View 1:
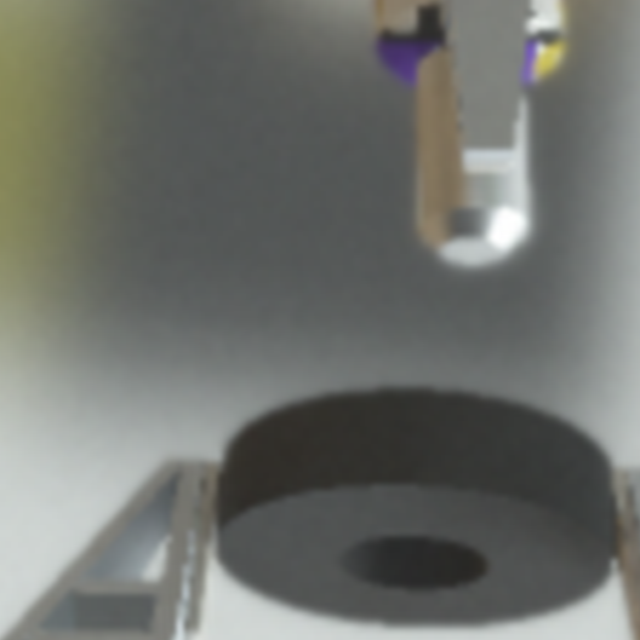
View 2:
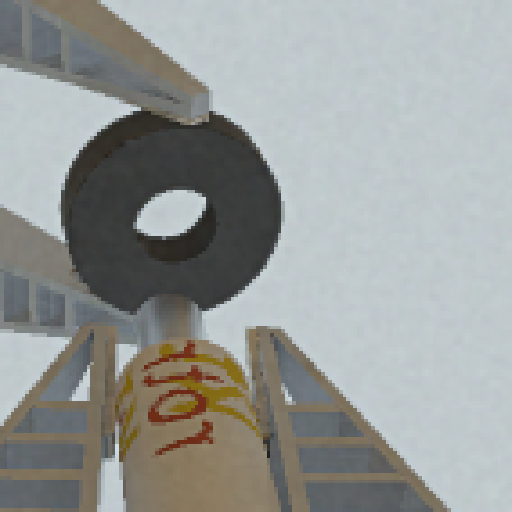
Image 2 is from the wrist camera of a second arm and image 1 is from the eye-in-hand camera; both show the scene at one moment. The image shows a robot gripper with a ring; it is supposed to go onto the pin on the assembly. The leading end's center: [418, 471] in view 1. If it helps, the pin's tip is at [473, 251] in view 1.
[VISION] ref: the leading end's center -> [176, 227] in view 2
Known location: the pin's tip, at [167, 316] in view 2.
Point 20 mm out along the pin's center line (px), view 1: [477, 467]
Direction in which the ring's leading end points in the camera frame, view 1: [0.07, -0.90, 0.42]
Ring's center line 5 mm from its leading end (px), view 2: [170, 212]
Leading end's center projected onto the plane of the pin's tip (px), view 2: [189, 286]
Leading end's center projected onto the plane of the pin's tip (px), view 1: [417, 264]
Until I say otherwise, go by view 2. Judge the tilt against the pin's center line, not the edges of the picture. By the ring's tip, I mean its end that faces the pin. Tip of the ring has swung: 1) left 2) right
2
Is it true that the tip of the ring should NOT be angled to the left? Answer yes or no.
no
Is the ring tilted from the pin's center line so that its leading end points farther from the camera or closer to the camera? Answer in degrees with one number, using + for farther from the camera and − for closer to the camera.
+4
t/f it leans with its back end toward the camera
true
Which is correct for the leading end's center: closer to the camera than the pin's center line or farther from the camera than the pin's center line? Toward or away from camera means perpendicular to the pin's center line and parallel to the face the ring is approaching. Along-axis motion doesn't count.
Closer
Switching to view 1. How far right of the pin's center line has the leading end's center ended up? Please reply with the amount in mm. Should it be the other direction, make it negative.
-5.1
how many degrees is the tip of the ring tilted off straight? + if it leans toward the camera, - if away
-6°
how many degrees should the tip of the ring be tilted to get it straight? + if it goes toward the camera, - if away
+6°
